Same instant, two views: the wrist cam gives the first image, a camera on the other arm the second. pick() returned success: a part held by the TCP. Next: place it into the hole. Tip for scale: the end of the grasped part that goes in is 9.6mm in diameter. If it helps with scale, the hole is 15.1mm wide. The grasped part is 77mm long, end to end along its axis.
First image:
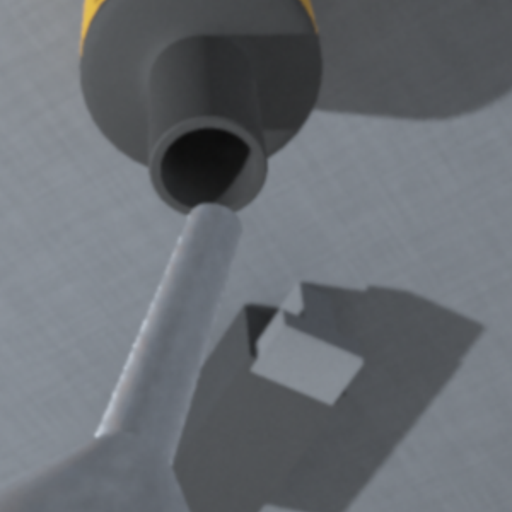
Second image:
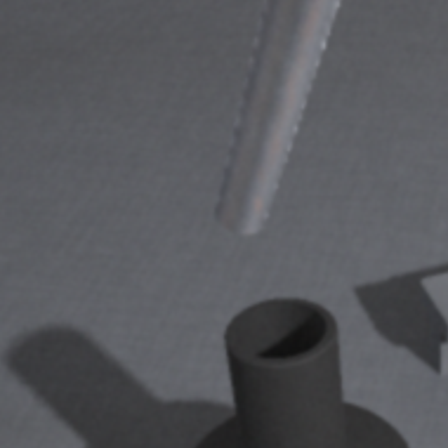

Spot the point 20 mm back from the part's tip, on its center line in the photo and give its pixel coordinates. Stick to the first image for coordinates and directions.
(177, 328)
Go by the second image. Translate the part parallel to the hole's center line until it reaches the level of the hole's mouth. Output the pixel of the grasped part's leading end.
(256, 345)
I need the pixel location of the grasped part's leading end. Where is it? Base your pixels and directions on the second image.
(239, 217)
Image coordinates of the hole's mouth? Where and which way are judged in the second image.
(280, 329)
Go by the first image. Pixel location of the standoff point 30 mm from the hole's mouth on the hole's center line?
(216, 280)
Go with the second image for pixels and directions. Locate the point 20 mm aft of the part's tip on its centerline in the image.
(271, 104)
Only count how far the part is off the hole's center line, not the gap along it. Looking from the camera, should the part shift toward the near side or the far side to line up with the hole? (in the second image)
Far side
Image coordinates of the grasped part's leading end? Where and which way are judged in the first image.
(215, 224)
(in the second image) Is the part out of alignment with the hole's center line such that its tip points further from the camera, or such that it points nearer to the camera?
Further
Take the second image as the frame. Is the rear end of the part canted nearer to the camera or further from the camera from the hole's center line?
Nearer
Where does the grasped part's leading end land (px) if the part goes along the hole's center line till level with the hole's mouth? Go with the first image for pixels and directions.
(208, 139)
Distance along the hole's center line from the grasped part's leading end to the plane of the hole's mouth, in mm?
24.3 mm
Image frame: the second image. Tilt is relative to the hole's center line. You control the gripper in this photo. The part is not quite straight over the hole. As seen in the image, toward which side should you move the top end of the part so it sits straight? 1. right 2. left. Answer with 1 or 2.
2
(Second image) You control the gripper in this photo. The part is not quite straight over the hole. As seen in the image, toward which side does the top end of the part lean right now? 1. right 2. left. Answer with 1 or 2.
1
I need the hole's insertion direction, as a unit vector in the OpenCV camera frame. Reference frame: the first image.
[0.01, -0.48, 0.88]
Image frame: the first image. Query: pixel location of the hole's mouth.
(208, 169)
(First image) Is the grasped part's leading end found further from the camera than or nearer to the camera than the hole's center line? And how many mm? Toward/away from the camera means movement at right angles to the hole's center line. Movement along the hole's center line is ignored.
5.4 mm nearer
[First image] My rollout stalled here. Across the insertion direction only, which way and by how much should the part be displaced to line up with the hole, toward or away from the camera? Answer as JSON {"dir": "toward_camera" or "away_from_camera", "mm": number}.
{"dir": "away_from_camera", "mm": 5.4}
